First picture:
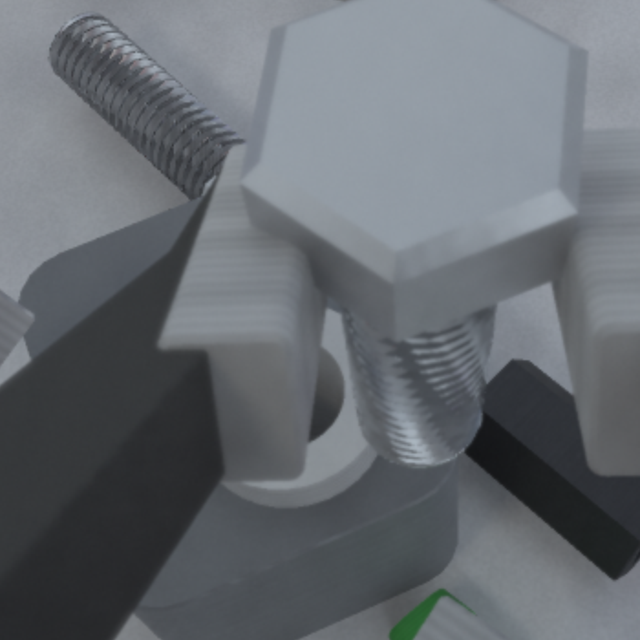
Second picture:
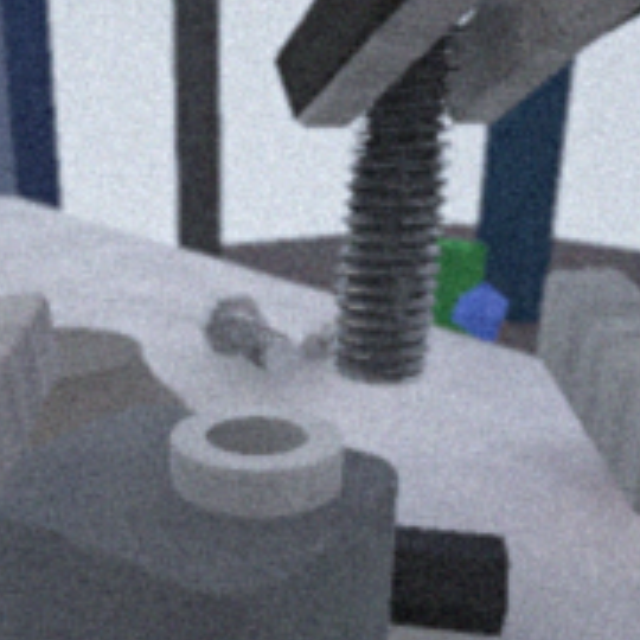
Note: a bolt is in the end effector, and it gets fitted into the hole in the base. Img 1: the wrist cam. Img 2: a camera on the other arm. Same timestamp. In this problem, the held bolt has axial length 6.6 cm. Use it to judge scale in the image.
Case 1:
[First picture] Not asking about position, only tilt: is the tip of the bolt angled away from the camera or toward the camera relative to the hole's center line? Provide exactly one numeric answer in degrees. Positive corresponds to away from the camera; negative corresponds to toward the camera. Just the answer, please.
2.5
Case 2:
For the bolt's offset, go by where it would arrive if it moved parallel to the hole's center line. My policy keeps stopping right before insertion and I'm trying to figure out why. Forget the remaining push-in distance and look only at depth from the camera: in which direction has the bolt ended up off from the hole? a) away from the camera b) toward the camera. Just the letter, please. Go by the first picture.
b
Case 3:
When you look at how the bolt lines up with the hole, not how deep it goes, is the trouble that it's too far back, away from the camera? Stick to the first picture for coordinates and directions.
No
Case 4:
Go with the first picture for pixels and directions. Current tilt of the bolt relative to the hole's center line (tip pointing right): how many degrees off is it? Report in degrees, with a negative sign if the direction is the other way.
-1.0
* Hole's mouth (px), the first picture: (283, 391)
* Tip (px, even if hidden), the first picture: (419, 410)
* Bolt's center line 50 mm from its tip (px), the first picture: (417, 211)
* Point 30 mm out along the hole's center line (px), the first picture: (249, 287)
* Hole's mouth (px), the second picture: (256, 434)
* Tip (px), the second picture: (376, 371)
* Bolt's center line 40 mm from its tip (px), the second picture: (404, 110)
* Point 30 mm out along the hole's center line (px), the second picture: (258, 248)
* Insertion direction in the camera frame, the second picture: [0.01, 0.95, 0.32]
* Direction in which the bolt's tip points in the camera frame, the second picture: [-0.03, 0.94, 0.34]
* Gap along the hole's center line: 10 mm
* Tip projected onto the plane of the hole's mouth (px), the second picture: (373, 425)
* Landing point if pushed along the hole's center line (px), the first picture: (421, 437)
